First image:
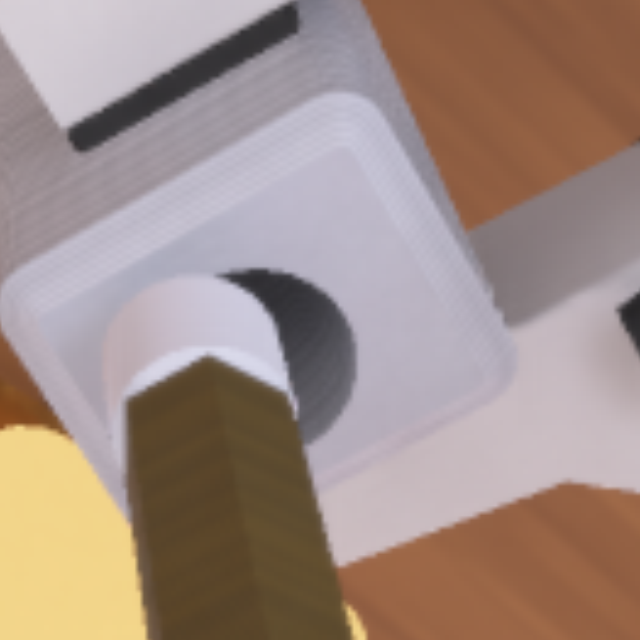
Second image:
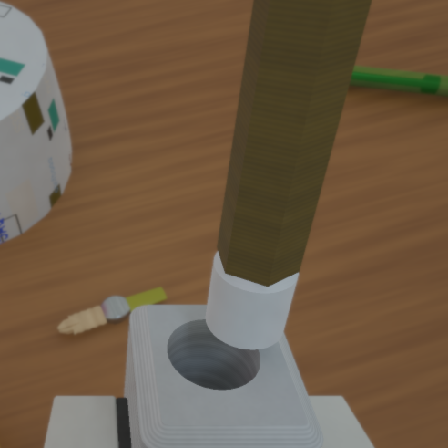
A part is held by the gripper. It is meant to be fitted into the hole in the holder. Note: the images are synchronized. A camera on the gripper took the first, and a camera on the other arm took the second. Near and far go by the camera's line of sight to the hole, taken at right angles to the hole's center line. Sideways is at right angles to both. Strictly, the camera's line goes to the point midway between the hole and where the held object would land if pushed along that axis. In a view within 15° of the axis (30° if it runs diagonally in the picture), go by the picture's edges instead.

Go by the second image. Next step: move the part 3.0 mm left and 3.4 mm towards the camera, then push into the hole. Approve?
Yes. It's already straight, so go ahead.
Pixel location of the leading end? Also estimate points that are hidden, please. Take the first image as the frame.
(189, 350)
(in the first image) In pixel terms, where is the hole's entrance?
(251, 367)
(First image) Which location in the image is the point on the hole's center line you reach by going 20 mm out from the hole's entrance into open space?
(288, 518)
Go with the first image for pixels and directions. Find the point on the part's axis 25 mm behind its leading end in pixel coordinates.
(230, 557)
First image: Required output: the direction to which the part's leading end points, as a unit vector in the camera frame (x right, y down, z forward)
[0.02, -0.47, 0.88]
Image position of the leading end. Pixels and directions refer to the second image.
(243, 326)
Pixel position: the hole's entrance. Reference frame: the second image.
(213, 352)
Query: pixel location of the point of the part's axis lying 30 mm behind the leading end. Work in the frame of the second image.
(285, 119)
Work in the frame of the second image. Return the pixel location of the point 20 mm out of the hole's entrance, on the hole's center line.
(238, 233)
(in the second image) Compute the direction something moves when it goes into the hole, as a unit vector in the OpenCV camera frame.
[0.00, 0.79, 0.61]
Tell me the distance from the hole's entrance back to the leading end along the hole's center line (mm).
2.8 mm
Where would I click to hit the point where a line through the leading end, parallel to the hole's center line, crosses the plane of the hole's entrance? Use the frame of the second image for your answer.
(239, 340)
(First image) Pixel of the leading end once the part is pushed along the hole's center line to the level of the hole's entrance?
(185, 331)
